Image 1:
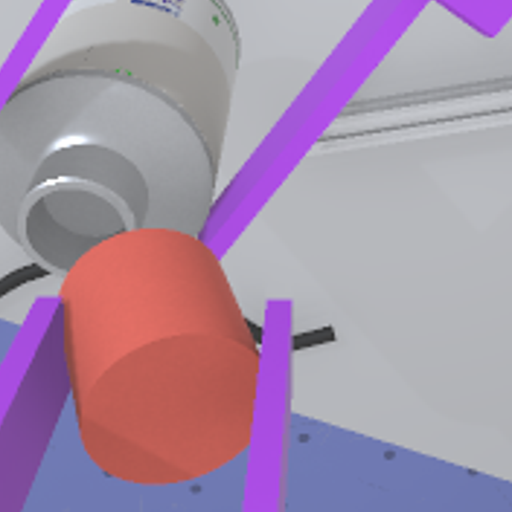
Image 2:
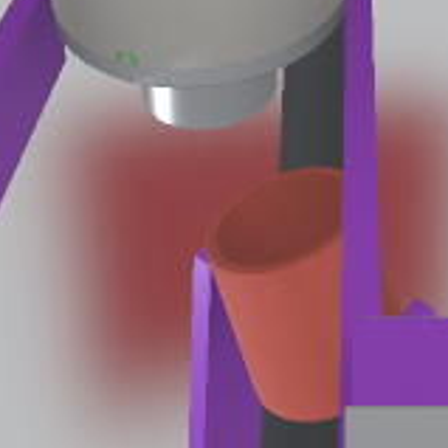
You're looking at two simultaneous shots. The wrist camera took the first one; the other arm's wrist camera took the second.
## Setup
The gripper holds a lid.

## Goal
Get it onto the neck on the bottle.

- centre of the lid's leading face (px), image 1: (143, 298)
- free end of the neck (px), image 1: (76, 232)
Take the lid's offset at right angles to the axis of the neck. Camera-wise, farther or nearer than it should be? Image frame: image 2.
Nearer
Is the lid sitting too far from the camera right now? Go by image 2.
No
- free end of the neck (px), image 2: (210, 85)
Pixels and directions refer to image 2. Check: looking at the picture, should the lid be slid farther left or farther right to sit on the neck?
Farther left
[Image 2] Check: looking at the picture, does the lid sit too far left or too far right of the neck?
Too far right
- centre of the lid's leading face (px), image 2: (284, 216)
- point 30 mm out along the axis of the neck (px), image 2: (220, 229)
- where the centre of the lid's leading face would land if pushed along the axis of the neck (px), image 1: (160, 232)
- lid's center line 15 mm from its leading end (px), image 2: (311, 296)
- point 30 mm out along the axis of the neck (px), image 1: (32, 344)
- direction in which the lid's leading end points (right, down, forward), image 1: [-0.31, -0.47, 0.82]
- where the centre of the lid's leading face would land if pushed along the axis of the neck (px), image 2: (281, 122)
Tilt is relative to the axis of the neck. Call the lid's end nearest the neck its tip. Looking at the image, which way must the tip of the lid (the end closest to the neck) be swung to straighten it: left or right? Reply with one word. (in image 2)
right
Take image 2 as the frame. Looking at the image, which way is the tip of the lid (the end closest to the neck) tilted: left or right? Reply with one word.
left
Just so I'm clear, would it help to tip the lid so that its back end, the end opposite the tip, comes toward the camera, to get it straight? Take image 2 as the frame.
No
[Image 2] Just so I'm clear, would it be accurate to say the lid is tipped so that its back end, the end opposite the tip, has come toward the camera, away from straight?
Yes
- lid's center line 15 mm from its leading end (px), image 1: (162, 359)
